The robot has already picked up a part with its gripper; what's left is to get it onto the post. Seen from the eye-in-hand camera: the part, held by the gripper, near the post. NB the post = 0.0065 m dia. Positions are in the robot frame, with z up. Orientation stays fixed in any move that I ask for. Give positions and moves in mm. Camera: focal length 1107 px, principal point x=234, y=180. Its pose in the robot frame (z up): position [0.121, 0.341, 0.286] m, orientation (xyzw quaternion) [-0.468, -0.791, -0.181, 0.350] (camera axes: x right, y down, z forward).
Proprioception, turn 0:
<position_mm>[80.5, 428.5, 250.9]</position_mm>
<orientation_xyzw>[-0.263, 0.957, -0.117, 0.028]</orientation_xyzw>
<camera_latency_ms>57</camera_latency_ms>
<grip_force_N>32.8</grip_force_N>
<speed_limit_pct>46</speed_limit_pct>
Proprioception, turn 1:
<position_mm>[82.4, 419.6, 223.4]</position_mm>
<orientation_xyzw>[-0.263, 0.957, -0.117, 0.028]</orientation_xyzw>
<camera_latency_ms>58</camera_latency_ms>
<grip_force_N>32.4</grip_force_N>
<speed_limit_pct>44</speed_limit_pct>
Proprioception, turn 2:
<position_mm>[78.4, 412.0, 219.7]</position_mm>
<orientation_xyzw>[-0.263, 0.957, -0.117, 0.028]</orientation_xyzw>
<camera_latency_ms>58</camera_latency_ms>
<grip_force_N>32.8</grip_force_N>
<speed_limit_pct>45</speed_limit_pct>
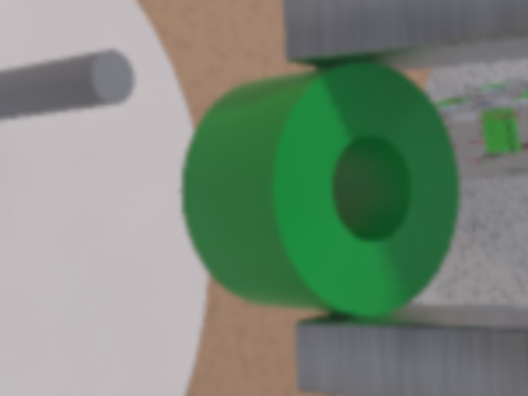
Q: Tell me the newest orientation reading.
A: [-0.263, 0.957, -0.117, 0.028]
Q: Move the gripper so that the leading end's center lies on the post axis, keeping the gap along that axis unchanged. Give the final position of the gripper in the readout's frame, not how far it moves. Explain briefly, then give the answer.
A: Now at [78.4, 412.0, 219.7]
Move by [-12.0, -7.7, 0.0]
x: 78.4 - 12.0 = 66.4
y: 412.0 - 7.7 = 404.3
z: 219.7 + 0.0 = 219.7
=> [66.4, 404.3, 219.7]
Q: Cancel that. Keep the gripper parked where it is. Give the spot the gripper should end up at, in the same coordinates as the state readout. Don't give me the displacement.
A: [78.4, 412.0, 219.7]
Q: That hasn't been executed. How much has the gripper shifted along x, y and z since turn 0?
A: [-2.1, -16.5, -31.2]
